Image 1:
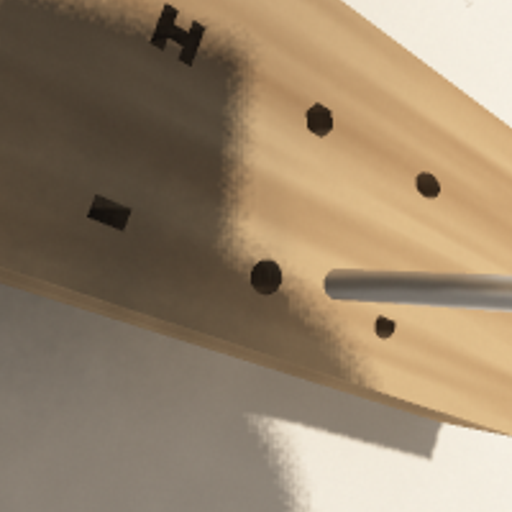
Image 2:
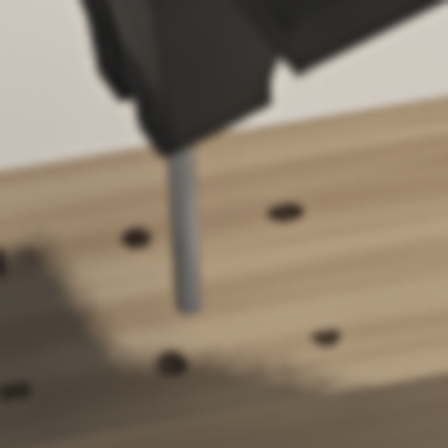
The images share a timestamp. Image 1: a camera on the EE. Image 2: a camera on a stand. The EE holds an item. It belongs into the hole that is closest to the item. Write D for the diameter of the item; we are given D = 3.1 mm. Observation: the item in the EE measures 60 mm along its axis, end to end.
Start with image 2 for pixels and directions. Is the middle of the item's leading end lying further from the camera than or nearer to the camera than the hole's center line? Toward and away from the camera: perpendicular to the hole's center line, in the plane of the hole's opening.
further
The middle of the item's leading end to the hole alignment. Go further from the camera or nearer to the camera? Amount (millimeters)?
0.9 mm nearer
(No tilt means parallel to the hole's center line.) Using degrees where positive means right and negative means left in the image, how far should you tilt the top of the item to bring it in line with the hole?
1.5°
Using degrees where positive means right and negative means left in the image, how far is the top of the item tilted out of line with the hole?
-1.5°
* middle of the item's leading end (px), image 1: (335, 284)
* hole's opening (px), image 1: (266, 277)
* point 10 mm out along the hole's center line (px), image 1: (328, 282)
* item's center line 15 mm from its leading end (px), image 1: (439, 289)
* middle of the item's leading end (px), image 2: (189, 306)
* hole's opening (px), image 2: (171, 363)
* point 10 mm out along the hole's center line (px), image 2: (169, 302)
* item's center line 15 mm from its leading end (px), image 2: (184, 209)
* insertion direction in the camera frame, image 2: [0.02, 0.72, 0.69]
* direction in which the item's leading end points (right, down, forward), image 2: [0.05, 0.73, 0.69]
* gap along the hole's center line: 8.3 mm
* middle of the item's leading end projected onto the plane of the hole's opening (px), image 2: (189, 356)
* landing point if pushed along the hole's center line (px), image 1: (284, 279)
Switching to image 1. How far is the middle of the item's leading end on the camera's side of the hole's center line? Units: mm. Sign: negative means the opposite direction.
-2.2
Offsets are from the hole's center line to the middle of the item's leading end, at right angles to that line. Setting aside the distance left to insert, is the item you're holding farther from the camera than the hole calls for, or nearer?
Farther
